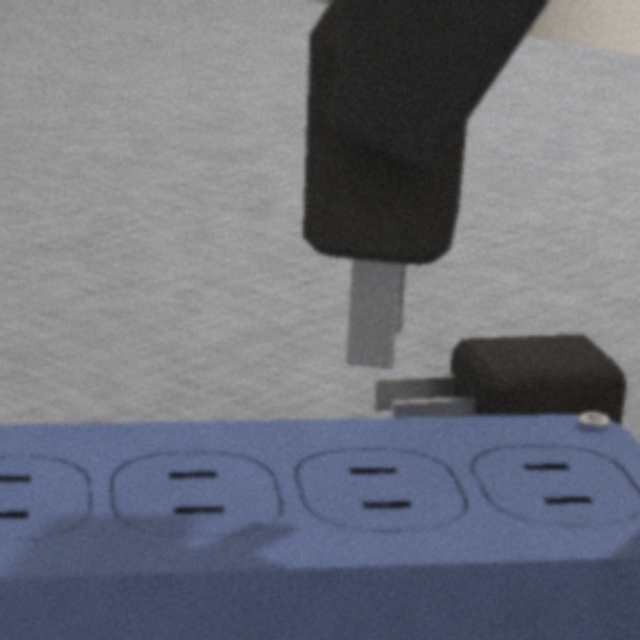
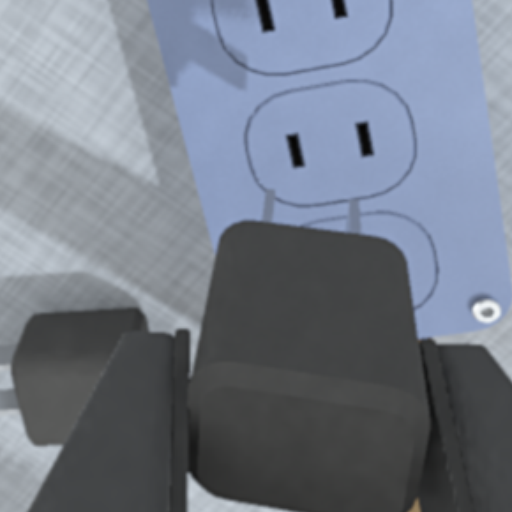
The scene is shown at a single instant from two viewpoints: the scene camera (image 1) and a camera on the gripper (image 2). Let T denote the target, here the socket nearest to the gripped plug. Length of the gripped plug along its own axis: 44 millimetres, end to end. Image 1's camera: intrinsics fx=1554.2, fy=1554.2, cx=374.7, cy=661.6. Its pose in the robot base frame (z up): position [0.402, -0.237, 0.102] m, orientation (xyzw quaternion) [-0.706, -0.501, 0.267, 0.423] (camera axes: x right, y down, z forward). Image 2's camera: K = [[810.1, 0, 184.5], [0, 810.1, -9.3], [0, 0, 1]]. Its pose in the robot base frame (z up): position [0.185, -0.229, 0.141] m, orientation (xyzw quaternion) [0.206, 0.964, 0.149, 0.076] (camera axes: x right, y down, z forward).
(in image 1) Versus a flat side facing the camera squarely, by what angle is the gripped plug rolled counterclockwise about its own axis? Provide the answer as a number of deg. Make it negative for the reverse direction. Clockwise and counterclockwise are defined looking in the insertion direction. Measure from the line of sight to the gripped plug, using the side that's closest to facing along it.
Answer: -5
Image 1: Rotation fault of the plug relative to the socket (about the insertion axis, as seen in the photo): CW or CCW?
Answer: CW
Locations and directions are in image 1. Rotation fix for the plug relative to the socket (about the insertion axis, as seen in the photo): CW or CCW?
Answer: CCW
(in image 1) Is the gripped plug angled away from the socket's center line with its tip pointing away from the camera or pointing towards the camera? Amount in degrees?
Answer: away, 5°
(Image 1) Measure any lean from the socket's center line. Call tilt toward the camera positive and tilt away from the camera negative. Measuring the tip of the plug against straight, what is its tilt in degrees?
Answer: -5°
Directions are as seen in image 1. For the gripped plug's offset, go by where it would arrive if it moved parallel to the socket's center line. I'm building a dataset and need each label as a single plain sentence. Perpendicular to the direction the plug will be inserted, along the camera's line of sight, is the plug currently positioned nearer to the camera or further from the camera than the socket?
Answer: It is positioned nearer to the camera.
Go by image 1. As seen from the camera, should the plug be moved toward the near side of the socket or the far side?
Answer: far
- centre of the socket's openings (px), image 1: (379, 487)
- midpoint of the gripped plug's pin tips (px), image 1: (374, 347)
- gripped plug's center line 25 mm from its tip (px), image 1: (386, 168)
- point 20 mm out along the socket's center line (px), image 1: (386, 359)
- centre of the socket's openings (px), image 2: (329, 145)
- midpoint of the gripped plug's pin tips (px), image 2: (310, 210)
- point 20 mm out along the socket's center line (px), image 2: (340, 207)
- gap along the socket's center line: 23.4 mm
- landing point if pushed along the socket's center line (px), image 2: (302, 136)
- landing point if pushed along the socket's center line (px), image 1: (367, 500)
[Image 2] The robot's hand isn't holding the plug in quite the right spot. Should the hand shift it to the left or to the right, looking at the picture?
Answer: It should shift it to the right.
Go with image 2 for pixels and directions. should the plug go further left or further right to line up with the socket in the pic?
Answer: further right
